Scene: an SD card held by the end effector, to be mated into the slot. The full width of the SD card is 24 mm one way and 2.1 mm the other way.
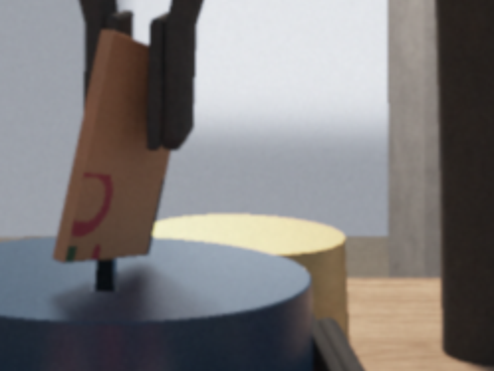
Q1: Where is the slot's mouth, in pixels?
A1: (104, 271)

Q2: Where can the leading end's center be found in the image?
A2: (104, 257)

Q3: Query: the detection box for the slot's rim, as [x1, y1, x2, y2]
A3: [93, 255, 114, 290]

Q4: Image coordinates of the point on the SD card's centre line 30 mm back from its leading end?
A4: (146, 58)

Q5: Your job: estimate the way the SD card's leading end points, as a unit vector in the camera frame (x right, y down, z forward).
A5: [-0.21, 0.98, -0.04]

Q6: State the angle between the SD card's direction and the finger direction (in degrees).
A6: 18°

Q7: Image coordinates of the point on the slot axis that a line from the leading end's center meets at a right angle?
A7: (104, 254)

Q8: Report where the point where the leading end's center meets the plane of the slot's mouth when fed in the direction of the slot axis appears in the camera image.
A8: (104, 274)

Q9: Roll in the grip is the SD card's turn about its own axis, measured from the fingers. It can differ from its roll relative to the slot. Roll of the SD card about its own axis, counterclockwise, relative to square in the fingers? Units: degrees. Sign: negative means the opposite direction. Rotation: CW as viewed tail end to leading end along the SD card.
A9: -15

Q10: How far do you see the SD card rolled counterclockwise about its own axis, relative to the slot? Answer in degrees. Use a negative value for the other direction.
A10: -32

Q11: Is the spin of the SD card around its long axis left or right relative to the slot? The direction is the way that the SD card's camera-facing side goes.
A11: Left

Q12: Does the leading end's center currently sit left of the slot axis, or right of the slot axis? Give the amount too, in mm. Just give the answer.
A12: 0.0 mm

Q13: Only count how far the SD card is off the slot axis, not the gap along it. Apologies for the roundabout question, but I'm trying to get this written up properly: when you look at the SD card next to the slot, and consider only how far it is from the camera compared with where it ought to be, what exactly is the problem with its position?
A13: It's too close to the camera

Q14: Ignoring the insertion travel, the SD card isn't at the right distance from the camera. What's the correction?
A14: Move it farther from the camera.

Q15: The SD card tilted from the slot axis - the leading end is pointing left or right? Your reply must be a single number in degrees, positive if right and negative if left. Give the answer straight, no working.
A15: -12

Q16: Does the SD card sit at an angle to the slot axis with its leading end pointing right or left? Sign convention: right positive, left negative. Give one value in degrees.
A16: -12
